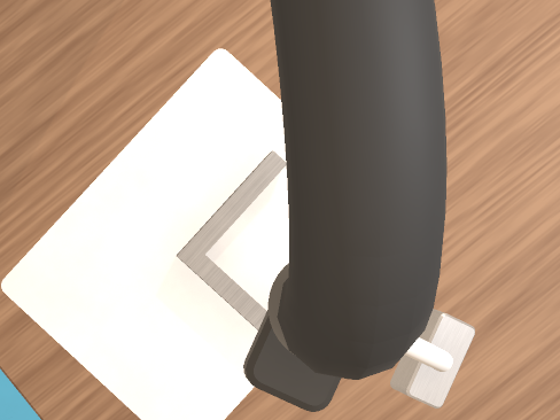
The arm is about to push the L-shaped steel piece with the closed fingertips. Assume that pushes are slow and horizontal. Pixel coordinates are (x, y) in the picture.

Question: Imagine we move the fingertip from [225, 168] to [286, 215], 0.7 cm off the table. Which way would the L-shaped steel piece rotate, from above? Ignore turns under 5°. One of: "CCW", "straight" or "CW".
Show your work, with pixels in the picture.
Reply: In the picture, it goes mostly right.
The center of mass is at [232, 244].
The push's line passes above the center of mass.
Pushing right, above the center of mass, turns it clockwise.
Answer: CW
